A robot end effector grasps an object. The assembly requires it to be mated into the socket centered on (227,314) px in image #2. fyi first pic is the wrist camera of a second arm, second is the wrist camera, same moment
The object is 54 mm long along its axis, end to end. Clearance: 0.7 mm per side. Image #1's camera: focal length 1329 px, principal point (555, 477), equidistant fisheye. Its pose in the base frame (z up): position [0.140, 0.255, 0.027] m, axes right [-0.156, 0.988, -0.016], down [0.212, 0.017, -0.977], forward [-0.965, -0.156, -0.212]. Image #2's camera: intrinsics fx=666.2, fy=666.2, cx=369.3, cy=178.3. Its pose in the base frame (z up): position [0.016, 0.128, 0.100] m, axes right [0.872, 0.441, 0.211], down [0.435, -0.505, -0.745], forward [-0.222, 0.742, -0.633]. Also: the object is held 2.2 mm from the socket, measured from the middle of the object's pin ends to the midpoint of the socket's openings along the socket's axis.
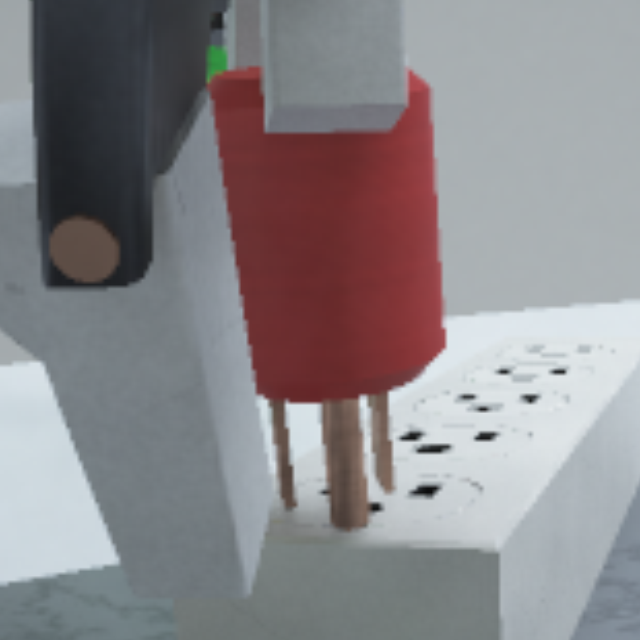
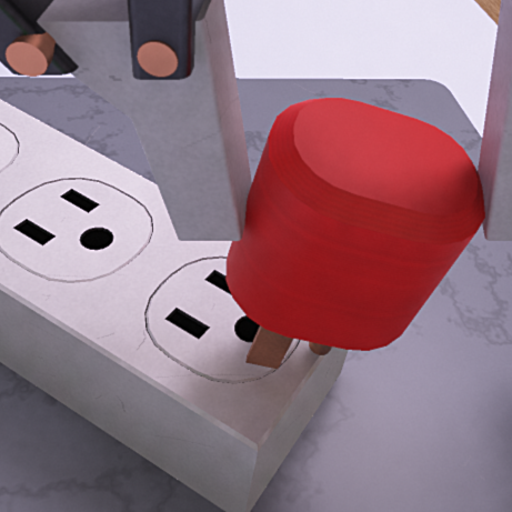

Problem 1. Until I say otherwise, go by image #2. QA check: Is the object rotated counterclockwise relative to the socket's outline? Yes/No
Yes
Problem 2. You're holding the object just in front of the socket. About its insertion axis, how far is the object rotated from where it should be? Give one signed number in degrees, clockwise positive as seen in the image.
-27°
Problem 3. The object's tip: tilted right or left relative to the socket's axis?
left
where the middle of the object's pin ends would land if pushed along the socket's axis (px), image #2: (289, 346)
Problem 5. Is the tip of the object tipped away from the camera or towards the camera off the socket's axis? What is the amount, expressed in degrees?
away, 4 degrees
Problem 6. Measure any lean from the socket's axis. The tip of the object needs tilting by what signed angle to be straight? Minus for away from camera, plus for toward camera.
+4°
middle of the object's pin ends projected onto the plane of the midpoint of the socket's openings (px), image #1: (344, 524)
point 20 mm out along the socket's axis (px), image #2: (235, 248)
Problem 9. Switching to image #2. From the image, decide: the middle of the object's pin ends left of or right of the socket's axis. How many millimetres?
right, 13 mm
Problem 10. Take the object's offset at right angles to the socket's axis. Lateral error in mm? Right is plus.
13 mm
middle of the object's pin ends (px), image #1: (343, 507)
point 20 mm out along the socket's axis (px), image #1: (364, 349)
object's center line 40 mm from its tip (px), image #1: (314, 185)
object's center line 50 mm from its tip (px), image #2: (379, 170)
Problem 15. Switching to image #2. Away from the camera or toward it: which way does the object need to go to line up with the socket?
away
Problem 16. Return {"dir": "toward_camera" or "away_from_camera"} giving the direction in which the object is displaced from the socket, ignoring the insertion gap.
{"dir": "toward_camera"}
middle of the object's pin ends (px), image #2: (291, 340)
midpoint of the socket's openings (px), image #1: (371, 497)
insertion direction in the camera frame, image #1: [0.02, 0.98, 0.21]
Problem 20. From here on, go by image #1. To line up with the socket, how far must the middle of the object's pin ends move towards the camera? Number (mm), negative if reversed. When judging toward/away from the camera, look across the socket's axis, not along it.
-14
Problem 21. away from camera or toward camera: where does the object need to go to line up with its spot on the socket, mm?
away from camera, 14 mm
